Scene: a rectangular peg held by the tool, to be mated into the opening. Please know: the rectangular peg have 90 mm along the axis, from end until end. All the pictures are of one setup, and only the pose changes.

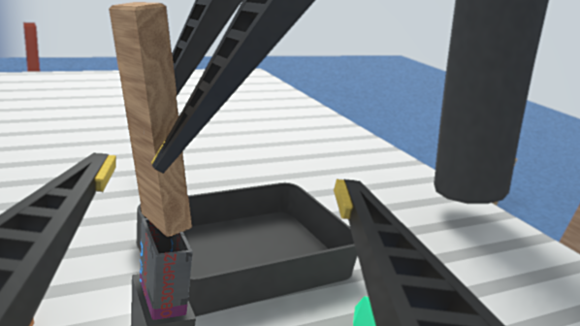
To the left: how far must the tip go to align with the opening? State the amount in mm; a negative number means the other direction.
-0.3
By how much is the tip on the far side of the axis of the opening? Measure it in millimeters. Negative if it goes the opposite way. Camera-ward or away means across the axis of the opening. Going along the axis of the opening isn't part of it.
0.2
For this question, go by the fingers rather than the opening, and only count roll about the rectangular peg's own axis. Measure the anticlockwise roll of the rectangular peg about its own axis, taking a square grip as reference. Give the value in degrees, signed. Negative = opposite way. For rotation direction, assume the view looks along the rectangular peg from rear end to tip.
12
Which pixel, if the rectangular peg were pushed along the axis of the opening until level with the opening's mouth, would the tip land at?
(165, 234)

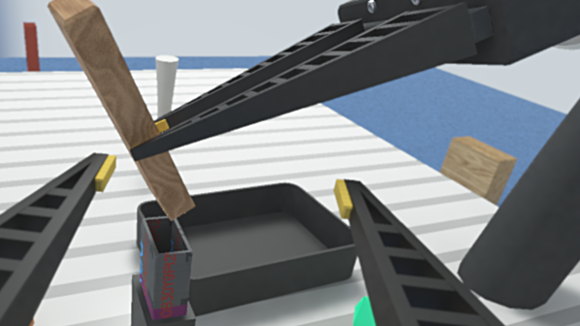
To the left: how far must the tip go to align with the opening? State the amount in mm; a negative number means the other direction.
1.7
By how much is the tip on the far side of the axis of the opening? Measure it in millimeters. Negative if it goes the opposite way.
2.5
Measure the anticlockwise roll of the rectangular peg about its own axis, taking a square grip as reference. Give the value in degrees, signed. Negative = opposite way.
10
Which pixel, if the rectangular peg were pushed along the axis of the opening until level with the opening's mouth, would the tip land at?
(170, 231)

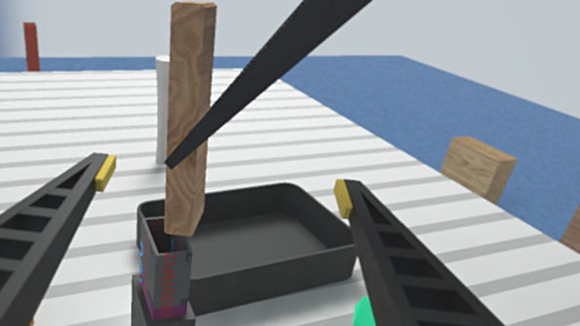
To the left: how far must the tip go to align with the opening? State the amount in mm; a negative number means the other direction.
8.0
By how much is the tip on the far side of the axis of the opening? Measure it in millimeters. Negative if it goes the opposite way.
-0.8
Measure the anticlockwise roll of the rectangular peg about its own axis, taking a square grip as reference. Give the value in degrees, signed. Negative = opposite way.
0
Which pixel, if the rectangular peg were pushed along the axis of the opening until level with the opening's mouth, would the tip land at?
(183, 236)

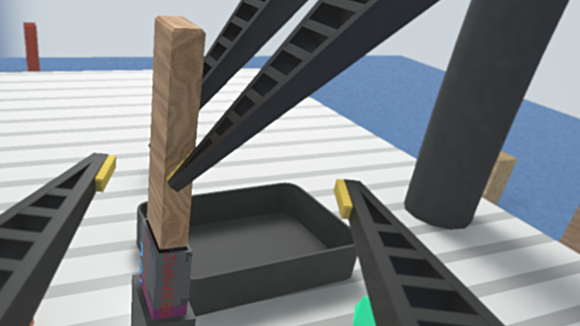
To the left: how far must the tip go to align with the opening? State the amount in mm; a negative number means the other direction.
0.0
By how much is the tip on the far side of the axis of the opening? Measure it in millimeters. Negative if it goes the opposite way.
0.0
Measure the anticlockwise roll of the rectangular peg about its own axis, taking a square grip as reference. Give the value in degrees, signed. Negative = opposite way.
0
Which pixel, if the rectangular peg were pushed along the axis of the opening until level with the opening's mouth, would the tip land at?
(166, 234)

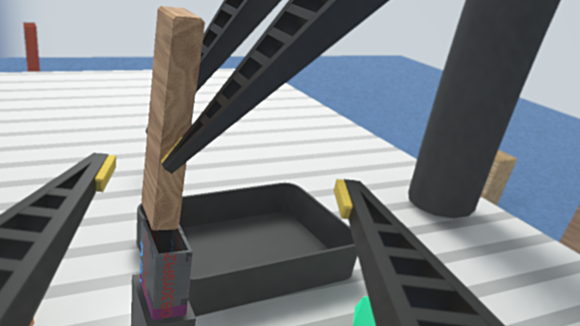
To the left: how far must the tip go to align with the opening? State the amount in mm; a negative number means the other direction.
-3.8
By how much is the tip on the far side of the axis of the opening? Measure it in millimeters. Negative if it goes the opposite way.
11.4
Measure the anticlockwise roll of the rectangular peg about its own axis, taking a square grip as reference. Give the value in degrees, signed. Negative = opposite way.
0
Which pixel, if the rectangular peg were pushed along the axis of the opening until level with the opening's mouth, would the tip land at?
(158, 220)

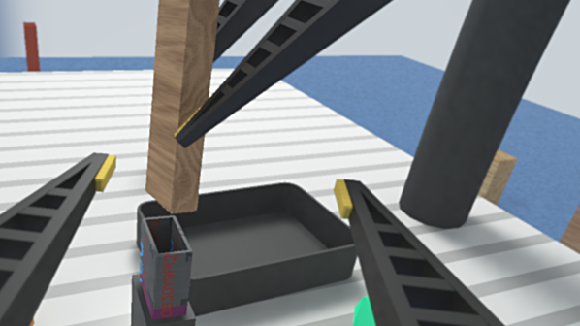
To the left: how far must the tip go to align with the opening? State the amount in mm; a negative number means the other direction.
0.8
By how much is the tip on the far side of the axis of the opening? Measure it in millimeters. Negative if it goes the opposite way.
-3.6
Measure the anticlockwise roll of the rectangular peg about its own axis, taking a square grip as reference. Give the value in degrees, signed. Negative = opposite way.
10
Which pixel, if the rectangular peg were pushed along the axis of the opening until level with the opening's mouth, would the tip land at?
(167, 239)

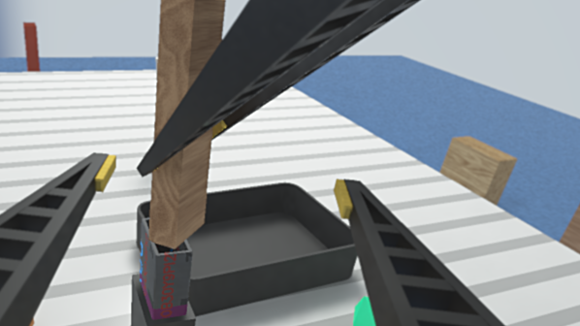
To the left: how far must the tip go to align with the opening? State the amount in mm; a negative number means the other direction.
4.8
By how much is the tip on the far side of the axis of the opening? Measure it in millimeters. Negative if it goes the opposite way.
-16.5
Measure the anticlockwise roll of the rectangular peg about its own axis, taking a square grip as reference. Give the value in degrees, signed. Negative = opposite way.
12
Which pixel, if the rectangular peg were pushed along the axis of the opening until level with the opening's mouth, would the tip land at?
(175, 257)

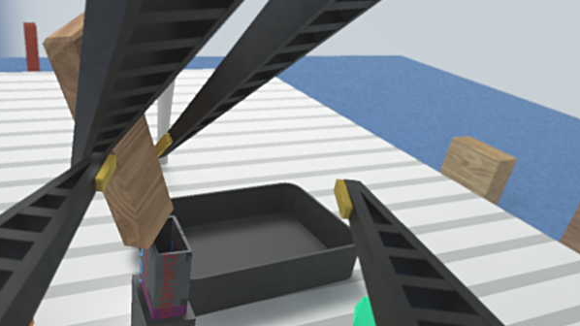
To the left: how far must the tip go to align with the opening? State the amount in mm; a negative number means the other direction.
-7.1
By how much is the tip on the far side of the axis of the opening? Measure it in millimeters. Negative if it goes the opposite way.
-3.7
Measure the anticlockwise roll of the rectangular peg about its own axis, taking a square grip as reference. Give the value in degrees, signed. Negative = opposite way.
24
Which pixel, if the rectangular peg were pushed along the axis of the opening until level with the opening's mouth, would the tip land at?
(149, 238)
